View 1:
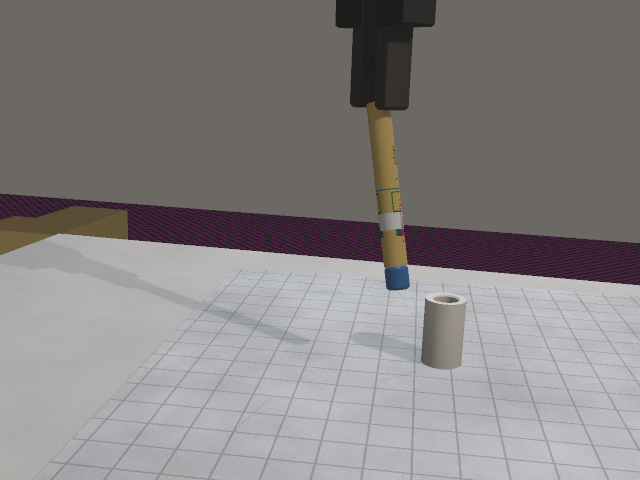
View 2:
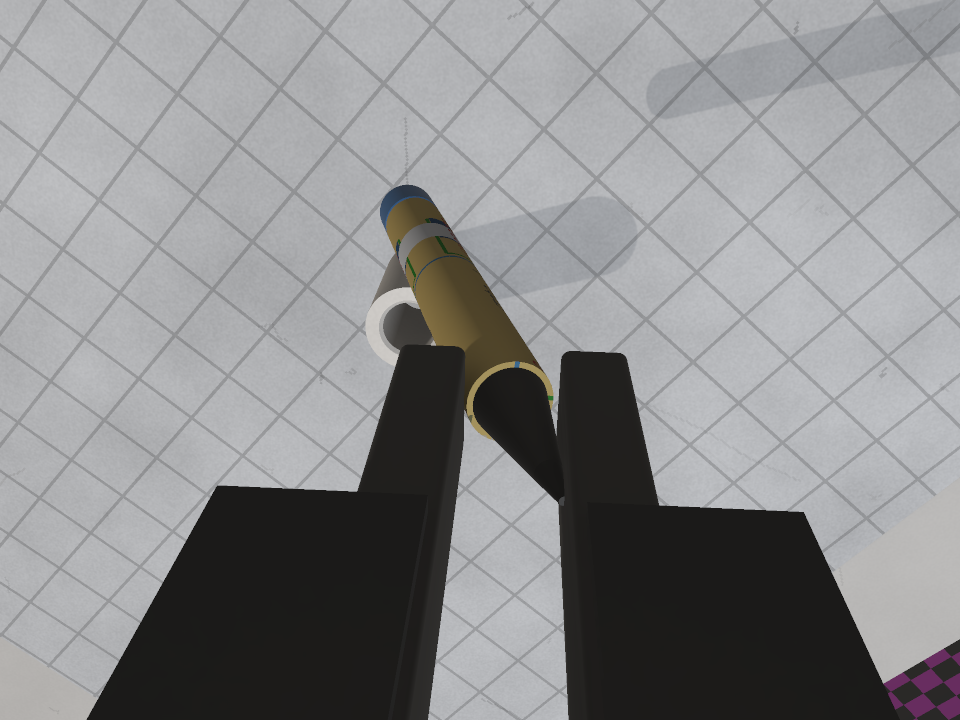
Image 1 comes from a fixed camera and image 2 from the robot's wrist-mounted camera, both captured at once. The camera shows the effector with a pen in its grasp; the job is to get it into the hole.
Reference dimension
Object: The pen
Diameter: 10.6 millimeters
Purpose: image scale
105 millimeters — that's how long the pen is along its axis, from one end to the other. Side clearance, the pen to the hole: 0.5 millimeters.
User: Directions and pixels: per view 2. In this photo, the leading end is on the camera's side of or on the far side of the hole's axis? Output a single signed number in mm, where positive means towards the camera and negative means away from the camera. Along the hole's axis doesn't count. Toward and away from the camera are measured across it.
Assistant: 27.2
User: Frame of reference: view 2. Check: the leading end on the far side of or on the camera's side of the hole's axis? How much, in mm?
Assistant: Camera's side, 27.2 mm
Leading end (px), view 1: [398, 289]
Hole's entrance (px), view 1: [445, 298]
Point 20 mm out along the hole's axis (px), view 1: [449, 257]
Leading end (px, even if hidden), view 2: [406, 210]
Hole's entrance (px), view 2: [409, 329]
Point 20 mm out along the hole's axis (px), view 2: [397, 368]
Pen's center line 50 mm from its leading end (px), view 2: [455, 301]
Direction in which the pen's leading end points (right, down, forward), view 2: [-0.21, -0.41, 0.89]
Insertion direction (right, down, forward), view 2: [0.05, -0.41, 0.91]
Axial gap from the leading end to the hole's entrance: 8.2 mm
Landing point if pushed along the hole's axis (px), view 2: [410, 199]
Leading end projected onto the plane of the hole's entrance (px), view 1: [397, 306]
